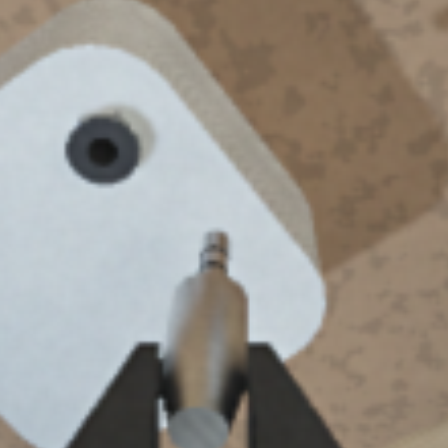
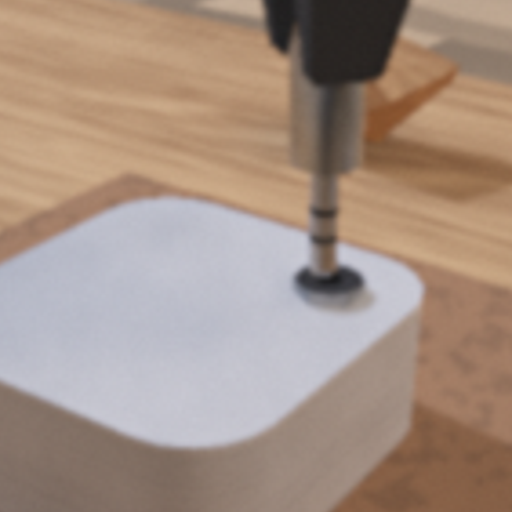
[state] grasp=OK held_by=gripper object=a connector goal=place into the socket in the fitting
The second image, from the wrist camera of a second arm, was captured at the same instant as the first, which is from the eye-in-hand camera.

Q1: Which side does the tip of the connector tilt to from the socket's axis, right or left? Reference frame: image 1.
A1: Right

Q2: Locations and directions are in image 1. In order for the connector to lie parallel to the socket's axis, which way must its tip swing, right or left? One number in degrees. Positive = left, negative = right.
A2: +2

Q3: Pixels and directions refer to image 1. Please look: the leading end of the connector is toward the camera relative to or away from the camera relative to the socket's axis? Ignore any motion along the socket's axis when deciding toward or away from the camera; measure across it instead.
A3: Away

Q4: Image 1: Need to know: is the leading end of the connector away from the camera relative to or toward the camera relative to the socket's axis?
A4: Away

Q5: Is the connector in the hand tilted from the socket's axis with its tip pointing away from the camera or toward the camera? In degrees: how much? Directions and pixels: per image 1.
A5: 0°

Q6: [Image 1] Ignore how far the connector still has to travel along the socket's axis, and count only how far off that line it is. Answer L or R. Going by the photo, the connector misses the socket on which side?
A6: R
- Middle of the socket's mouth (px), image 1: [102, 152]
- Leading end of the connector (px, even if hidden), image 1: [216, 239]
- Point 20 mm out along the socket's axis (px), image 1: [83, 229]
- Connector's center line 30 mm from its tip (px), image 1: [201, 400]
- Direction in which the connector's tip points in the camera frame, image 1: [0.06, -0.45, 0.89]
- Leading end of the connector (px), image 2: [322, 270]
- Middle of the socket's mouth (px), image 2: [329, 278]
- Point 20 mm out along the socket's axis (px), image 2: [336, 142]
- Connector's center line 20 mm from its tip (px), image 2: [326, 113]
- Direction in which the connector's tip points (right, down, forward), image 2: [-0.03, 0.89, 0.46]
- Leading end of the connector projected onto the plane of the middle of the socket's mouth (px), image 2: [319, 338]
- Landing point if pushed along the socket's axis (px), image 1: [216, 202]
